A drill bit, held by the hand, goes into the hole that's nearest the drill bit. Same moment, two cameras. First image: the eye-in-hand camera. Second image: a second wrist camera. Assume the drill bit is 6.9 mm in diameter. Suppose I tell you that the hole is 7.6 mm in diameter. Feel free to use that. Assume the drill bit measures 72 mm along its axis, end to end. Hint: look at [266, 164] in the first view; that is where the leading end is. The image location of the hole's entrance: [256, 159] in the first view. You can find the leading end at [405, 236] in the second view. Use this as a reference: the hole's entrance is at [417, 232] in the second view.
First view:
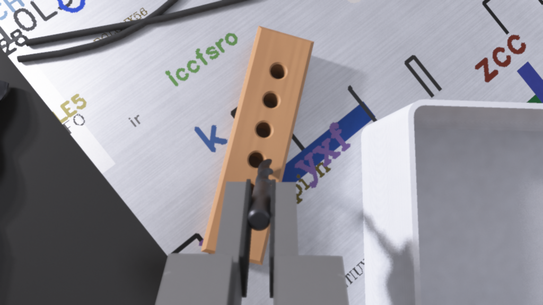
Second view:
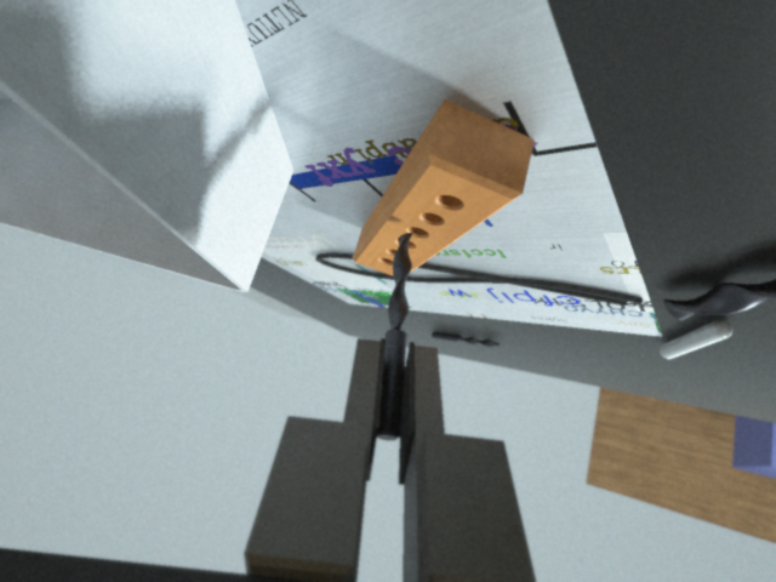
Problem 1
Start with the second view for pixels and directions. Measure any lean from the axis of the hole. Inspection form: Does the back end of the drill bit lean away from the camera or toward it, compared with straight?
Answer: The back end leans 19.0° toward the camera.

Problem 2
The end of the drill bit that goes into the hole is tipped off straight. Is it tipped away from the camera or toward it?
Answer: away

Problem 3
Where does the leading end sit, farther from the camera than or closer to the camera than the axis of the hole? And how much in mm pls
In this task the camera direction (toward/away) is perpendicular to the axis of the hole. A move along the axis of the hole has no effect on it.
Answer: 2.4 mm closer

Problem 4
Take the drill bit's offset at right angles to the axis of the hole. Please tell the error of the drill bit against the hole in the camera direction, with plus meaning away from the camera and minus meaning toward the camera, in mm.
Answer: -2.4 mm

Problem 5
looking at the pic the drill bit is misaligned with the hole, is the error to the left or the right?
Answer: to the left

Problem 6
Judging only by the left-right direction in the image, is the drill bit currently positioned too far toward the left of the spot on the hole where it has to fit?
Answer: Yes

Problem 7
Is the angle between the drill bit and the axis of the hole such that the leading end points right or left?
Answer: Left
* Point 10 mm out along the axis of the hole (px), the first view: [259, 157]
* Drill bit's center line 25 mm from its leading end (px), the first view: [264, 179]
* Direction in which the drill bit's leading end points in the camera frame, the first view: [0.02, -0.21, 0.98]
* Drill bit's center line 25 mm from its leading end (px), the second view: [399, 294]
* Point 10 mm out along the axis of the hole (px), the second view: [410, 257]
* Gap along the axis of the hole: 3.9 mm
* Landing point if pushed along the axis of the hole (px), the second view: [407, 227]
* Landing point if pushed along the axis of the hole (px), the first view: [265, 165]
